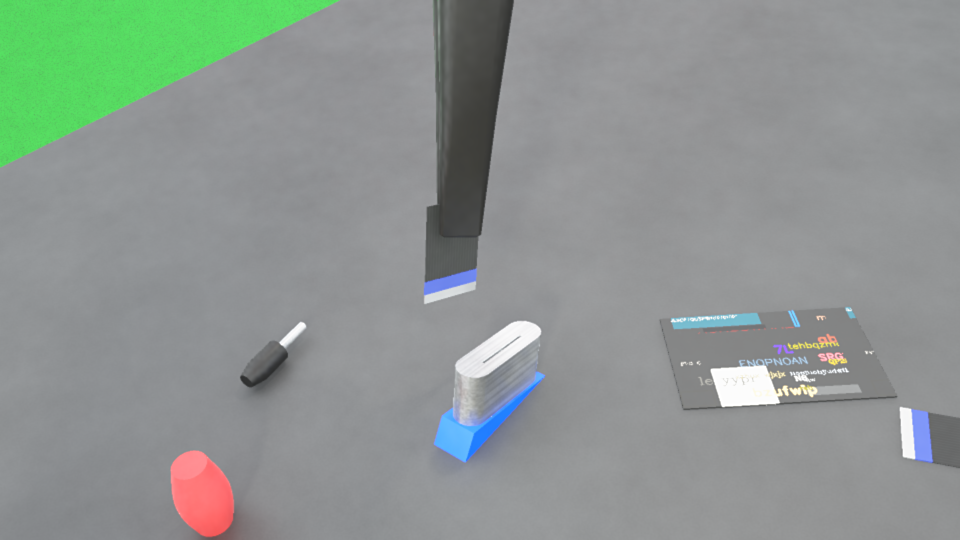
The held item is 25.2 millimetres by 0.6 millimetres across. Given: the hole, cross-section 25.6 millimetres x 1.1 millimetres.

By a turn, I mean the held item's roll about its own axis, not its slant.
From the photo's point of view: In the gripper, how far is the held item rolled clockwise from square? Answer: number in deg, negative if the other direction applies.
-27
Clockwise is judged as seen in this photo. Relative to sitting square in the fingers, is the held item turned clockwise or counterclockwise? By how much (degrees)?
Counterclockwise, 27°
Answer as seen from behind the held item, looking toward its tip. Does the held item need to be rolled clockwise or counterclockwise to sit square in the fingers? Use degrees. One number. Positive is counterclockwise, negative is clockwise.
-27
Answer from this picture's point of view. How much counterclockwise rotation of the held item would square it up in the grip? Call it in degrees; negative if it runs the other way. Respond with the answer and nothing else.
-27
